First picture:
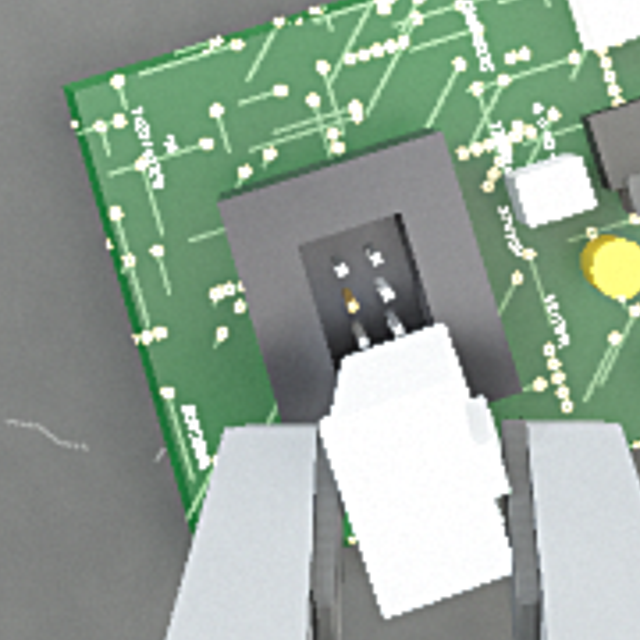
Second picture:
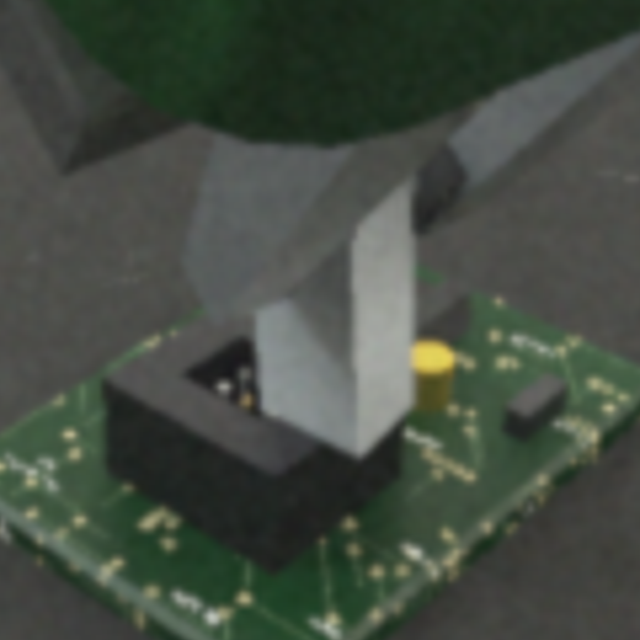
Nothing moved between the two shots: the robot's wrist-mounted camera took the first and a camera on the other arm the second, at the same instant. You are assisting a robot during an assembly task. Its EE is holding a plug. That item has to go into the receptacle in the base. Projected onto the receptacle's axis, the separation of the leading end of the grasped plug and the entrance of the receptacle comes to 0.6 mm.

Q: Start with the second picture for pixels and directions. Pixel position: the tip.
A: (337, 409)
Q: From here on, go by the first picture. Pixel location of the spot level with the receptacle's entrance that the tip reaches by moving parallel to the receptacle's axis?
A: (416, 405)
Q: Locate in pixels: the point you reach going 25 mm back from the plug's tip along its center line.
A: (417, 490)
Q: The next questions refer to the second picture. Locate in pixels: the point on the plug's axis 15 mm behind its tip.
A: (332, 281)
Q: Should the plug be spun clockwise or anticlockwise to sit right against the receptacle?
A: clockwise
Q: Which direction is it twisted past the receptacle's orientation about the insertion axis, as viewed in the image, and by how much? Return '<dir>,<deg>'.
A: counterclockwise,2
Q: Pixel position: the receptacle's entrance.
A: (254, 378)
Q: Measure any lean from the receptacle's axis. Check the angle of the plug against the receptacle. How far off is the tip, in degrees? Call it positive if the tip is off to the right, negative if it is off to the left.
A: +4°
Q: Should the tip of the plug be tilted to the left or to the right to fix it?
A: The tip should be tilted to the left.
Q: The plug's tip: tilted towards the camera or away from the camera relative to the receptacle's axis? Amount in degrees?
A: away, 4 degrees
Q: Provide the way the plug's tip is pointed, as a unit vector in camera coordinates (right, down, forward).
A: [0.09, 0.81, 0.59]
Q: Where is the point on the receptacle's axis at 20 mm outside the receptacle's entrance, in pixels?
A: (256, 198)
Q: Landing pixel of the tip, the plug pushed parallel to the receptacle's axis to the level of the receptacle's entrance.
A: (337, 414)
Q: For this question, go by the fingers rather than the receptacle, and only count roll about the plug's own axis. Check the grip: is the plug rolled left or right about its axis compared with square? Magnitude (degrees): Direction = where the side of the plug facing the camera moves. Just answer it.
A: right, 18 degrees
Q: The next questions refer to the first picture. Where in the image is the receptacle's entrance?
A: (369, 297)
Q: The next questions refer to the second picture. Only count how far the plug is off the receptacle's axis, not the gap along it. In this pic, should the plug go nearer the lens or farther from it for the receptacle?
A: Farther
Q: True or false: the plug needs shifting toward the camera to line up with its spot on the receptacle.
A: False
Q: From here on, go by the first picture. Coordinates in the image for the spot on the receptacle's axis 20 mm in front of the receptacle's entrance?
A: (390, 333)
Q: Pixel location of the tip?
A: (416, 406)
